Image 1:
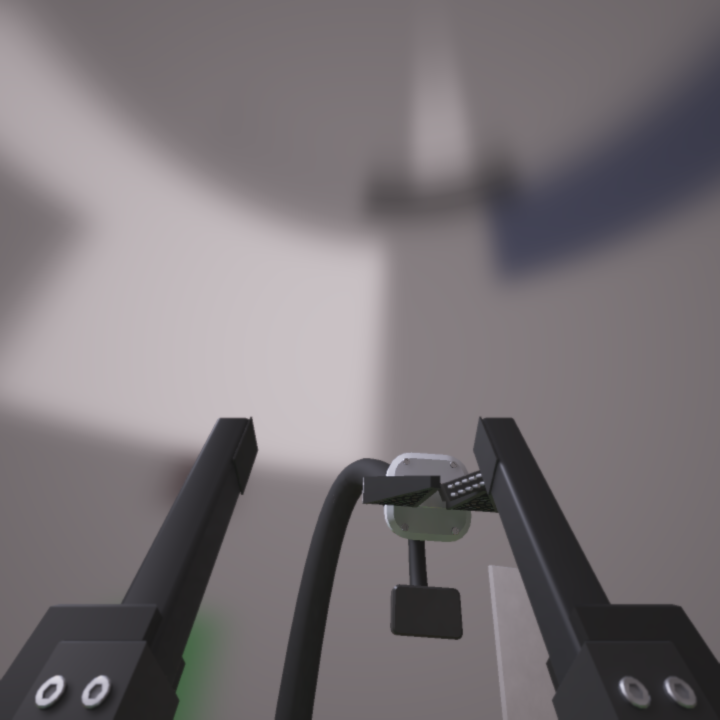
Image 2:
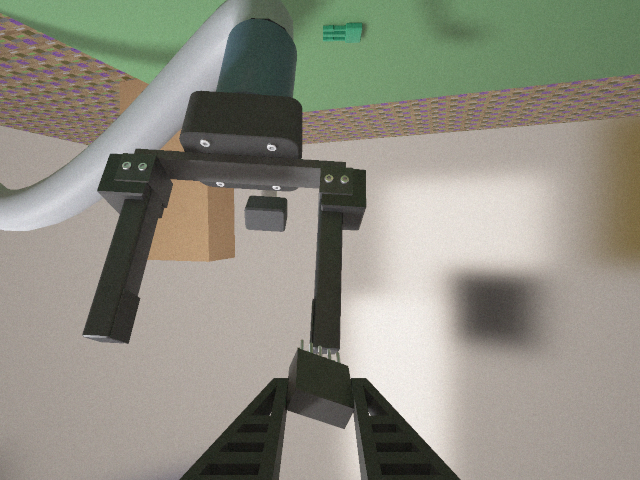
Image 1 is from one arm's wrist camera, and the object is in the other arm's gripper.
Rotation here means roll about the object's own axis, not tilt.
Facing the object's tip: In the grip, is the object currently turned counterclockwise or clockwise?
Counterclockwise

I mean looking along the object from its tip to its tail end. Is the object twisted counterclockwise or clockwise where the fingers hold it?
Counterclockwise

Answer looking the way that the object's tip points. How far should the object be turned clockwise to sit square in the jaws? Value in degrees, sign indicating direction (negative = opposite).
-22.9
